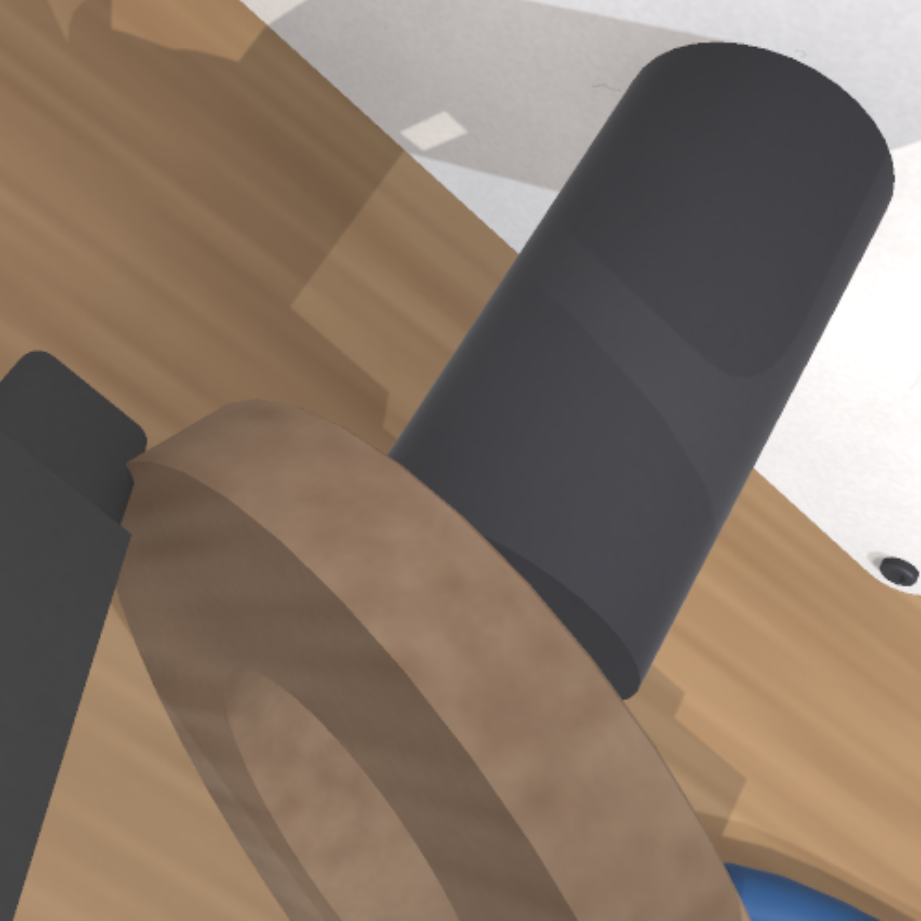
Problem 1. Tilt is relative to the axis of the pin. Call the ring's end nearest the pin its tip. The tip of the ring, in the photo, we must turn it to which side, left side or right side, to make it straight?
left

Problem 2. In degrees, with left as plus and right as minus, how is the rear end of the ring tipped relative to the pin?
+21°

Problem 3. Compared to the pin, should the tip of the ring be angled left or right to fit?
Left.

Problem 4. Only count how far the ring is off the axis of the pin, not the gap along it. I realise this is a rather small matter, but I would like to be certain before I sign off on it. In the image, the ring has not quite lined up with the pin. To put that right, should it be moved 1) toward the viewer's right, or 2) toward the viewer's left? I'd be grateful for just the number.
2

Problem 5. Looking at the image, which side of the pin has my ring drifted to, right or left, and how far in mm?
Right, 3 mm

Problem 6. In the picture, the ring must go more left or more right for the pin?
More left

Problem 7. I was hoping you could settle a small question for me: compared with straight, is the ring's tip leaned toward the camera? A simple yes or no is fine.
No

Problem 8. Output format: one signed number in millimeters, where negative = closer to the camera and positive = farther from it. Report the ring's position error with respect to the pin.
-5
